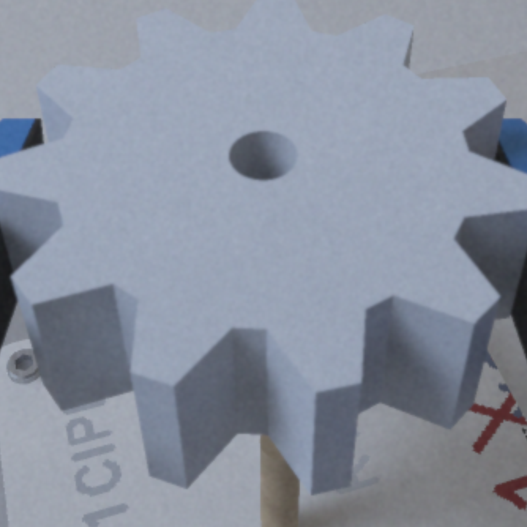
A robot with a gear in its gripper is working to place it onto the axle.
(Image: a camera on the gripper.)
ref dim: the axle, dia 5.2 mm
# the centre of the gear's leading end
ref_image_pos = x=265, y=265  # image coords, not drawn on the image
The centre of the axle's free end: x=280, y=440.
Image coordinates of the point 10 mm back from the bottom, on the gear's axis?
x=263, y=196
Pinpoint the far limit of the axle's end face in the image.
x=280, y=421
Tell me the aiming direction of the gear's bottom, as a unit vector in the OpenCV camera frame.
[0.01, 0.74, 0.67]
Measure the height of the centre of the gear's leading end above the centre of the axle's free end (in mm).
36.3
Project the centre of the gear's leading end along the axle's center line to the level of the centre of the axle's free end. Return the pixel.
x=265, y=451
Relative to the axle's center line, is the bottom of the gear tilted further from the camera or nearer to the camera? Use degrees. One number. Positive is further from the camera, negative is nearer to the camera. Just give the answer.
0.0
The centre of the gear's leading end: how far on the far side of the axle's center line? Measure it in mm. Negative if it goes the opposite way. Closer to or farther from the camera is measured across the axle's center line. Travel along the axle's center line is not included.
-1.4
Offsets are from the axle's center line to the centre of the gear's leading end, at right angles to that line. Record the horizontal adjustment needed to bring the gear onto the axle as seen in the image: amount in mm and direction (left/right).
1.9 mm right
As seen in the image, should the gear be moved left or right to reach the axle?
Right
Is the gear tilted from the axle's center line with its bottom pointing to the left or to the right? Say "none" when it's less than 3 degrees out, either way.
none
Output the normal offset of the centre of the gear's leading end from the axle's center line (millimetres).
2.4
